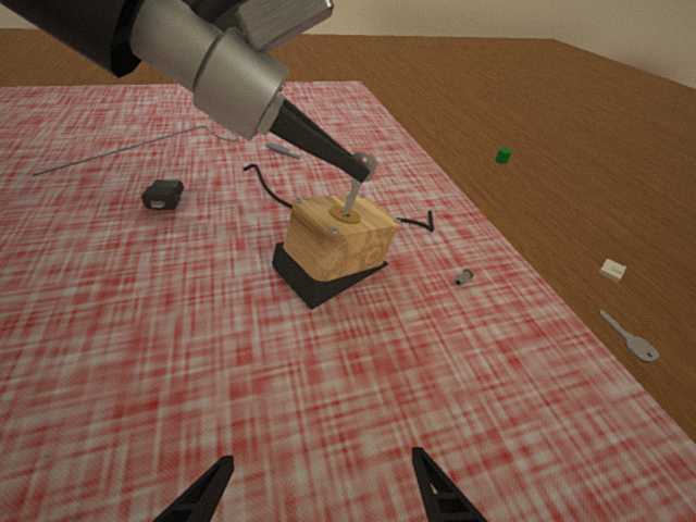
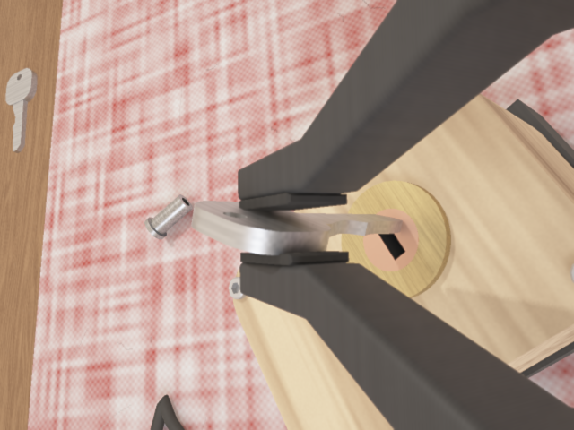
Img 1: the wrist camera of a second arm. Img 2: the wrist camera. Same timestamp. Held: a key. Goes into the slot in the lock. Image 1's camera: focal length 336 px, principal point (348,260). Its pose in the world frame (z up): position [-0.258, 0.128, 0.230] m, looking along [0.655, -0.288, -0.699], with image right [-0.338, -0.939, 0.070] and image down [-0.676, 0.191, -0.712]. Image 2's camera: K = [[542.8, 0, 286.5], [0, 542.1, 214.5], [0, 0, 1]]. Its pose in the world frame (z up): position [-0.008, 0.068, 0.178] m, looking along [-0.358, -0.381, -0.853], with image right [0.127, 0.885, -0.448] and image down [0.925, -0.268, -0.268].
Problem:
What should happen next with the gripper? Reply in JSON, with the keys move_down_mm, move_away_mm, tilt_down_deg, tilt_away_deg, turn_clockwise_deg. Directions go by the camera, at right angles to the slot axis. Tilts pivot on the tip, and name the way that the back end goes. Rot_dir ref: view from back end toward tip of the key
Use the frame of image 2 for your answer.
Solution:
{"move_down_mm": 3.6, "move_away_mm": 1.5, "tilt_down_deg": -5, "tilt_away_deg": -3, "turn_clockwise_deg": 36}
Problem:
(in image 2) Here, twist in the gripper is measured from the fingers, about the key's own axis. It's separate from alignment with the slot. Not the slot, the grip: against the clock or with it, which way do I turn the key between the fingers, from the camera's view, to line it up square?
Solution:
against
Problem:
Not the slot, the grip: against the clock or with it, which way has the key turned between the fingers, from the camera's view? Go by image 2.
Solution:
with
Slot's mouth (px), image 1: (345,213)
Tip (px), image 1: (343,214)
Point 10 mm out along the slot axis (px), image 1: (349,202)
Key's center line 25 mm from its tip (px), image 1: (354,186)
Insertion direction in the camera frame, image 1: [-0.29, 0.80, 0.52]
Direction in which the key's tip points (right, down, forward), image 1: [-0.35, 0.83, 0.44]
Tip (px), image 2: (396,225)
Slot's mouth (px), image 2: (390,239)
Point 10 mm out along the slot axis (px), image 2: (365,237)
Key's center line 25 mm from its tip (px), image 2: (324,225)
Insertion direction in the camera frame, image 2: [0.66, 0.09, 0.74]
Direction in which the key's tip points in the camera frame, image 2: [0.71, 0.01, 0.71]
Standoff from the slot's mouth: 0 mm
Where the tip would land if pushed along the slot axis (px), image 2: (397,225)
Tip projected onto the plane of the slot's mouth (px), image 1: (343,214)
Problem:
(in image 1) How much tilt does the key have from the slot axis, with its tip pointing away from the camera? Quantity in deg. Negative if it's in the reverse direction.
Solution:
-5
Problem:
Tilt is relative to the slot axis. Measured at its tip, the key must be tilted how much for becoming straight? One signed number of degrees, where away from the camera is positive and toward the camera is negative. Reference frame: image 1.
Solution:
+5°
